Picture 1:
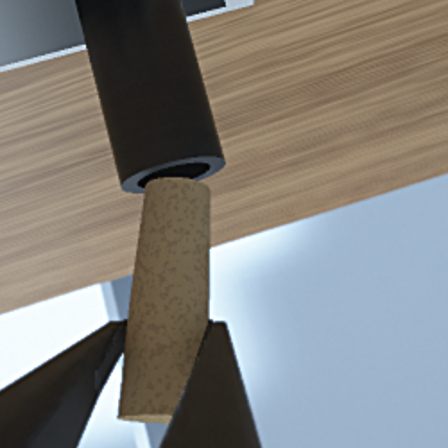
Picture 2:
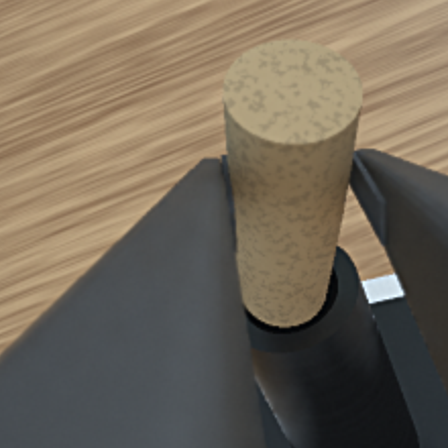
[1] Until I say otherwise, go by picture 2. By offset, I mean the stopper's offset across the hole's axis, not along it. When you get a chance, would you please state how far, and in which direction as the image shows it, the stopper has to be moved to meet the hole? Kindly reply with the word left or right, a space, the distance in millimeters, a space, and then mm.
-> right 0.6 mm

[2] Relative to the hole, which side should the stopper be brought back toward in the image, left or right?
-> Right

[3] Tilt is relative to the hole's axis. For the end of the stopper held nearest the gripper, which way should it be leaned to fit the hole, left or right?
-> left

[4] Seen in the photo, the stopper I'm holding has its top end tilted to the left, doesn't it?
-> No

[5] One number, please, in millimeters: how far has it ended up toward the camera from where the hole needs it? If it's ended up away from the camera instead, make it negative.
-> +1.6 mm

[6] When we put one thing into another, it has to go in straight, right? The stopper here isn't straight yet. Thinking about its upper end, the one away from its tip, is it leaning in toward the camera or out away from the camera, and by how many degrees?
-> In toward the camera, 14 degrees.

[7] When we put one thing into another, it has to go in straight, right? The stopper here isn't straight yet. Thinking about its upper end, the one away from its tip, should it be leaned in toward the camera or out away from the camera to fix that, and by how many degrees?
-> Out away from the camera, 14 degrees.
